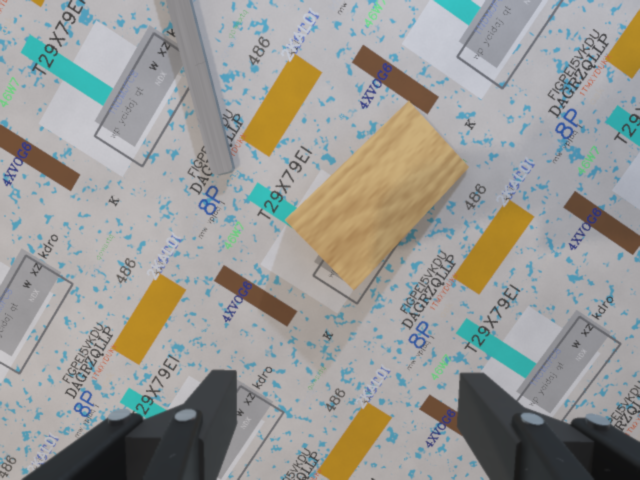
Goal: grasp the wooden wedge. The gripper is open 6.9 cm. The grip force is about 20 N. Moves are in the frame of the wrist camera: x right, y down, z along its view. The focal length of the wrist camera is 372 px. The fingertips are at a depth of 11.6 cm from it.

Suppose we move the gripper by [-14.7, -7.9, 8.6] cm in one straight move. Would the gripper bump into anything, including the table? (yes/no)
no

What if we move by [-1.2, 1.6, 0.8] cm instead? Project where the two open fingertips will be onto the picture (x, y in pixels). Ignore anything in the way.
[207, 434] and [413, 436]

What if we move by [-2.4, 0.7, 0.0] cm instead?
[159, 422] and [381, 424]

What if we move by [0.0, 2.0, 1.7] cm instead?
[247, 432] and [440, 434]

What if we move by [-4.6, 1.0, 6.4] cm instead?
[170, 361] and [313, 363]

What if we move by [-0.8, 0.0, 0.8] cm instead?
[218, 387] and [424, 389]

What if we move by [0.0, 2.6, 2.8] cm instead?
[253, 434] and [431, 436]
